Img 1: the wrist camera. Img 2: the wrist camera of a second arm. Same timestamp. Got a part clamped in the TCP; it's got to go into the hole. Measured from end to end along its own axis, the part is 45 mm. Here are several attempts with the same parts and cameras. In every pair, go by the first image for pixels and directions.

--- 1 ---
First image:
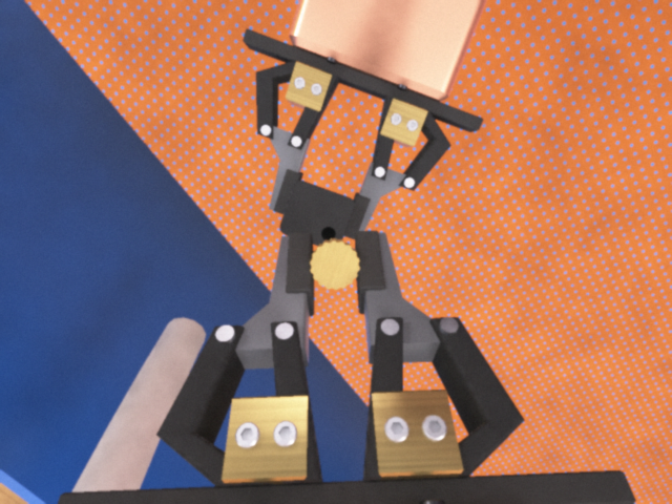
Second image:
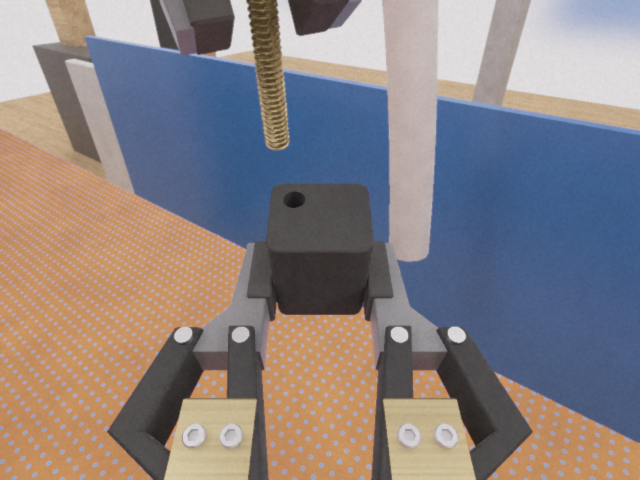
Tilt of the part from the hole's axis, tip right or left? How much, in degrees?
0.0 deg
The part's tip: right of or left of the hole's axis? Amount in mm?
2.4 mm right
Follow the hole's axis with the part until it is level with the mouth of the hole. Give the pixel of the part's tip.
(333, 240)
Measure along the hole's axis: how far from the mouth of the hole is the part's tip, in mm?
18.3 mm

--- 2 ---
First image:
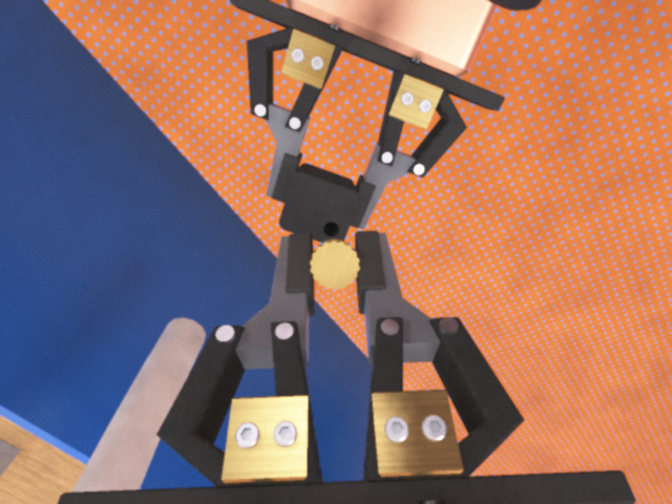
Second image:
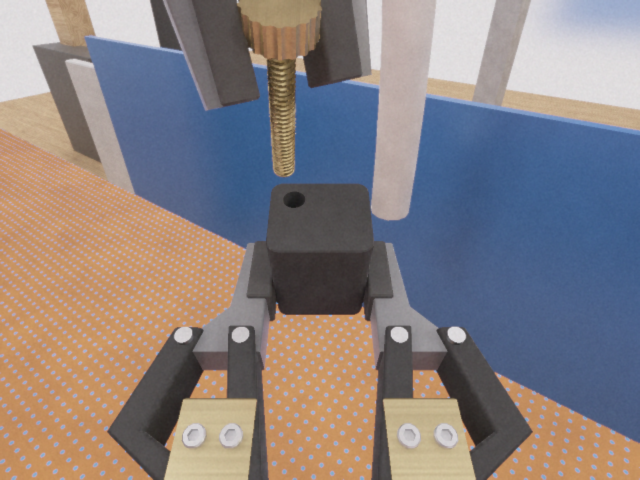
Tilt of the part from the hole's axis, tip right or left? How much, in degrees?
0.2 deg right
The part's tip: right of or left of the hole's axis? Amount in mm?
0.9 mm right
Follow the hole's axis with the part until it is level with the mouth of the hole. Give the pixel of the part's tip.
(333, 240)
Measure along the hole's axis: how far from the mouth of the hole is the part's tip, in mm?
7.9 mm

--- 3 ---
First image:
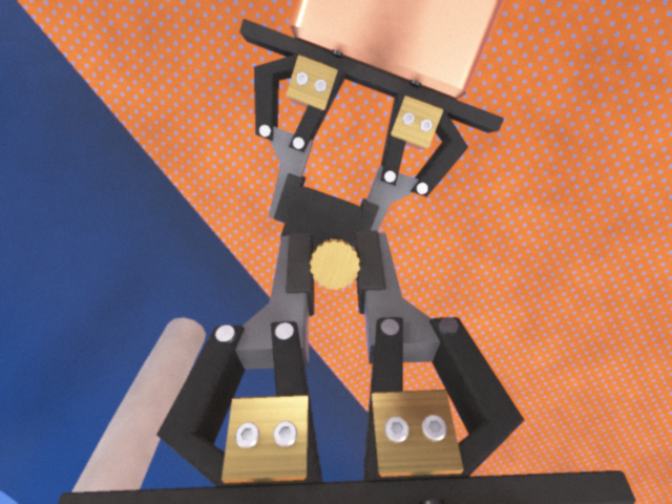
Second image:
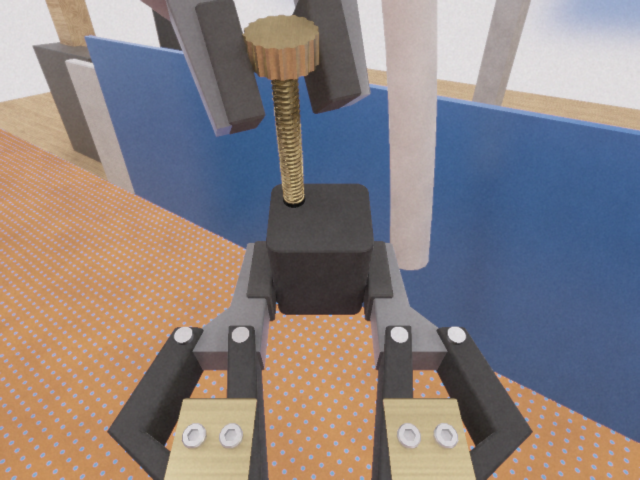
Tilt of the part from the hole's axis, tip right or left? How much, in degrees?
0.0 deg
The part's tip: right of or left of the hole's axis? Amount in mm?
0.0 mm
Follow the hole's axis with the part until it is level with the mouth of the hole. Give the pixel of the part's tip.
(334, 245)
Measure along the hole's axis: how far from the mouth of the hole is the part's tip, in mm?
1.1 mm

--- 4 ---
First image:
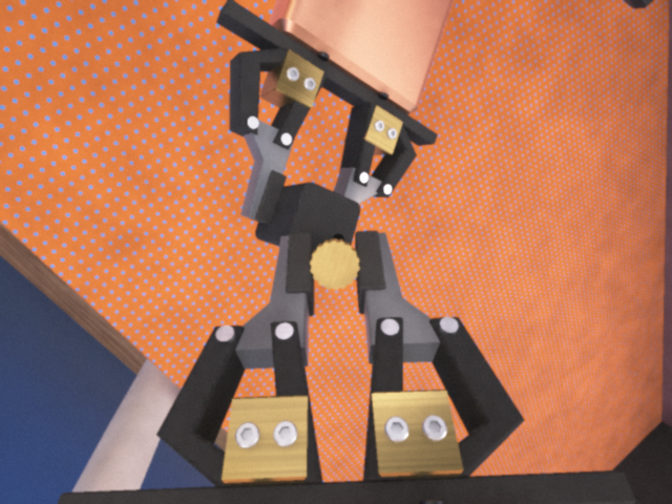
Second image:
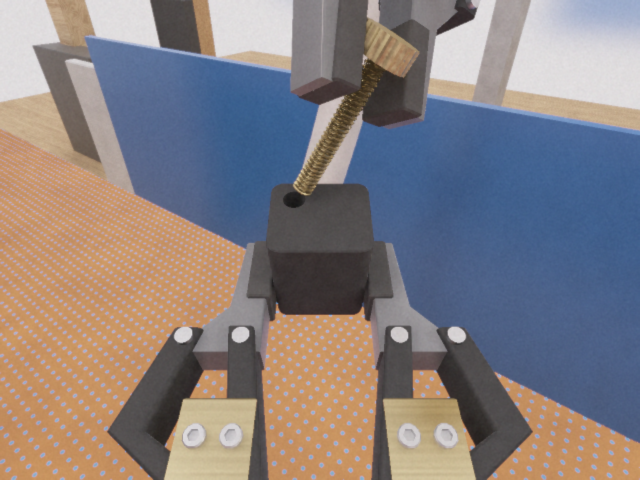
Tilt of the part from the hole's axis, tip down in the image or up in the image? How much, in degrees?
7.0 deg up
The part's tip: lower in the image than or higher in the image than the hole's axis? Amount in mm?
1.9 mm lower
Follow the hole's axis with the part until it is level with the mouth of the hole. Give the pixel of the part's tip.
(332, 245)
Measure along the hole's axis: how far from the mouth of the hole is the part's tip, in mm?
1.5 mm
